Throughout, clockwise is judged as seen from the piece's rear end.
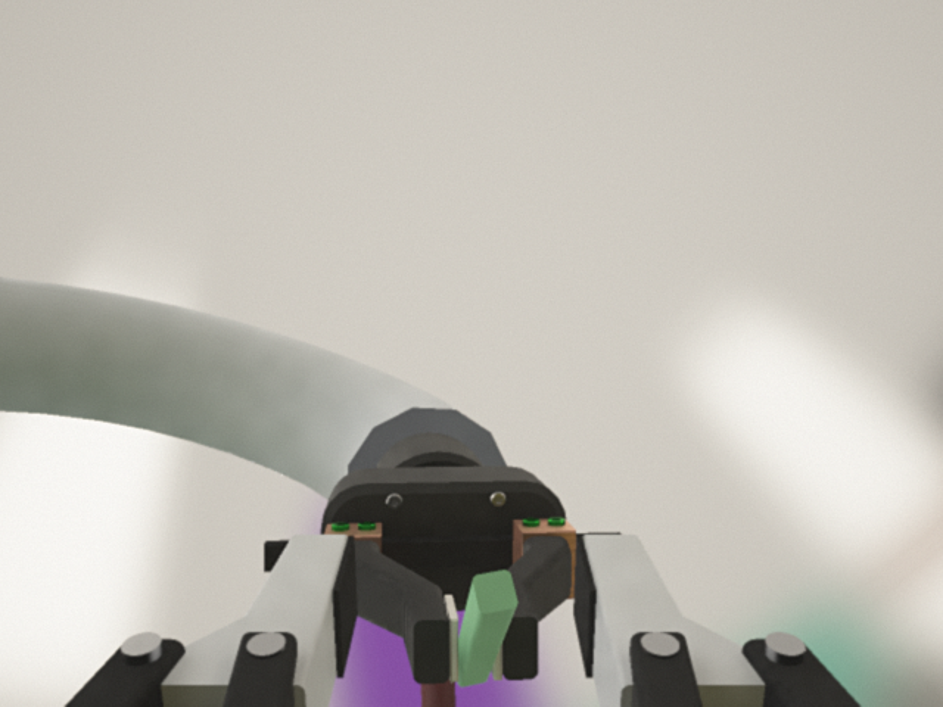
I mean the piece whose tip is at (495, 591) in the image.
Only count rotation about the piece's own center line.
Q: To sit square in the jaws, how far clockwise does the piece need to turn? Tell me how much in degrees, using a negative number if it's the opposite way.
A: -8.9
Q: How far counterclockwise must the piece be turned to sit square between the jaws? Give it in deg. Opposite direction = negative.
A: +8.9
